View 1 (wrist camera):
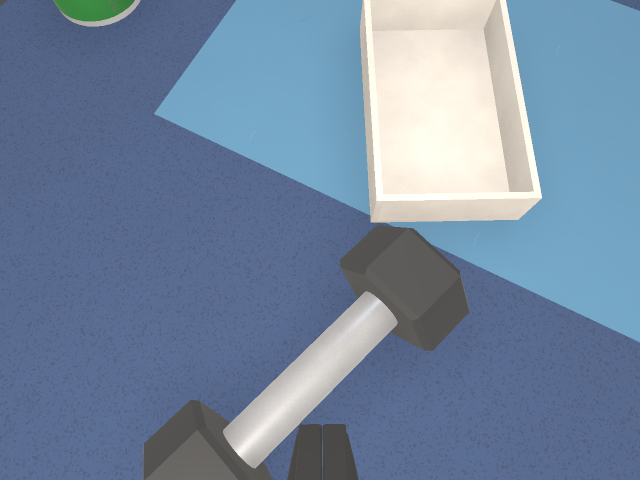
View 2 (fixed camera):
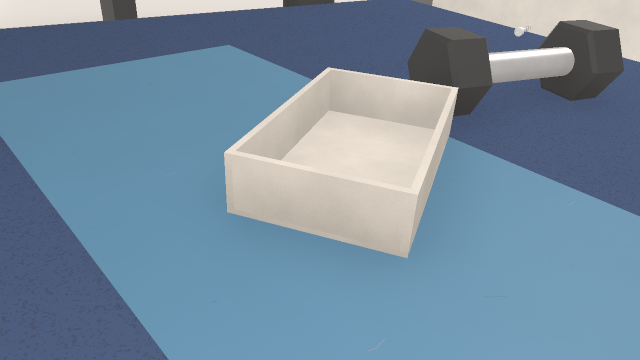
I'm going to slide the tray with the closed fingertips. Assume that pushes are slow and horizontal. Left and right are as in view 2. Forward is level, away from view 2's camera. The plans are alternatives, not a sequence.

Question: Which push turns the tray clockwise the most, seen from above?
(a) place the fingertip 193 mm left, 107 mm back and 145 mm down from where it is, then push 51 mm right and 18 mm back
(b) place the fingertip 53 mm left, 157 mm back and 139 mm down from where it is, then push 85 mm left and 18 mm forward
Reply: (a)
